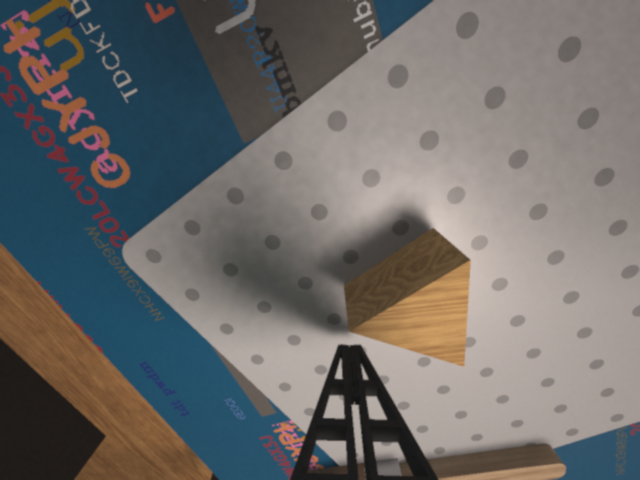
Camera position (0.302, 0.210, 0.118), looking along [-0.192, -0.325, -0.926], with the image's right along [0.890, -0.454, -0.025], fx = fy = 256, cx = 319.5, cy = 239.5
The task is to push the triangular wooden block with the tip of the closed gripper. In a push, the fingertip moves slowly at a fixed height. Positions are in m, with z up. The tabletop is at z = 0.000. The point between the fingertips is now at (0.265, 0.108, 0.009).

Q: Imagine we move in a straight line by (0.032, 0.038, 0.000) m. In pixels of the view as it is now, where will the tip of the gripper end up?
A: (377, 271)

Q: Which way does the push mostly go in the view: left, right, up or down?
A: up

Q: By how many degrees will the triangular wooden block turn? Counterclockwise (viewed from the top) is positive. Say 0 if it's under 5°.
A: -35
